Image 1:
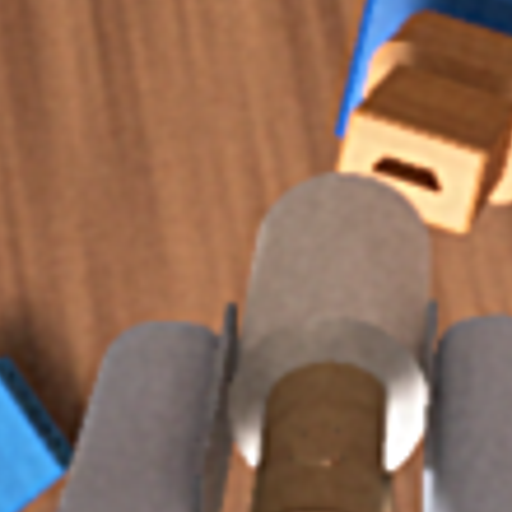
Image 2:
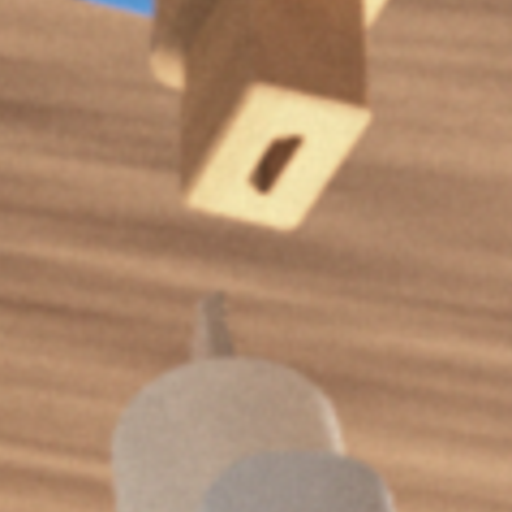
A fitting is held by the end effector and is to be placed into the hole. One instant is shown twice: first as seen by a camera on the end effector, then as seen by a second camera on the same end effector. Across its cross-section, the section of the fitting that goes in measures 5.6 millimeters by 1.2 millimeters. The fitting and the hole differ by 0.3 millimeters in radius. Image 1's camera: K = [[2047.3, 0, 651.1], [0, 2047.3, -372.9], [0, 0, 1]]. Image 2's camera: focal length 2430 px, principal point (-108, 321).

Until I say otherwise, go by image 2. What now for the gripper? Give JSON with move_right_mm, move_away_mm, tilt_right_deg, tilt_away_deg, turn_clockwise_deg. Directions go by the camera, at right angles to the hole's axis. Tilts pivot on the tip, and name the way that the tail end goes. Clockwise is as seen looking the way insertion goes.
{"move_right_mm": 4.0, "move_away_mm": -0.3, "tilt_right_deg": -6, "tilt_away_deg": 16, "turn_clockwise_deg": 12}
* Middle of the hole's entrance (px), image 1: (408, 172)
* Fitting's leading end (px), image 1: (350, 182)
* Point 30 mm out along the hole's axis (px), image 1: (273, 343)
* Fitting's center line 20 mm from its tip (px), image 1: (336, 321)
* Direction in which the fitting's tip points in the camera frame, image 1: [-0.09, -0.21, 0.97]
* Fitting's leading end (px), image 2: (205, 325)
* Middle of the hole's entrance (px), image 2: (272, 163)
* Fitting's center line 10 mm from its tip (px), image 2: (223, 439)
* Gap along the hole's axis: 11.7 mm
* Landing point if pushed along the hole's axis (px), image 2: (206, 167)
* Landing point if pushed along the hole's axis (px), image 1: (397, 126)
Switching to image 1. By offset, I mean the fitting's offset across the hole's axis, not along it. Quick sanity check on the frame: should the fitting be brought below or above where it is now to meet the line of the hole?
Below
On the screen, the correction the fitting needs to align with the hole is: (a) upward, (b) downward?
(b) downward
